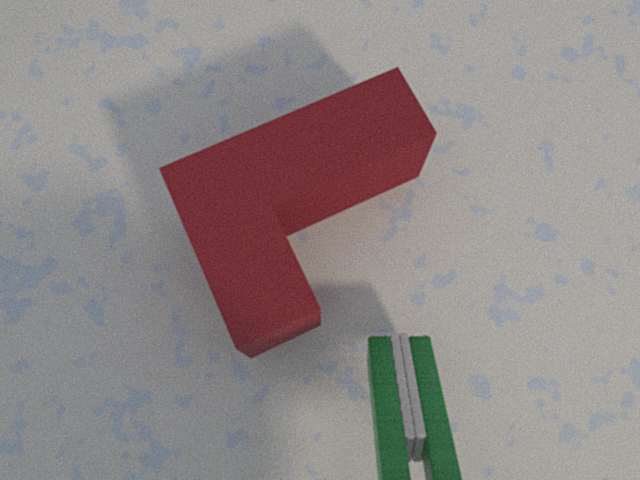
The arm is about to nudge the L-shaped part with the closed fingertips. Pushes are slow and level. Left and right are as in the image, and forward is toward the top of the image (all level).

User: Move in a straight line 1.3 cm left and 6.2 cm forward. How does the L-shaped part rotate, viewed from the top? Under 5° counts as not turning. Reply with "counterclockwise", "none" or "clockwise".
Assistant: counterclockwise
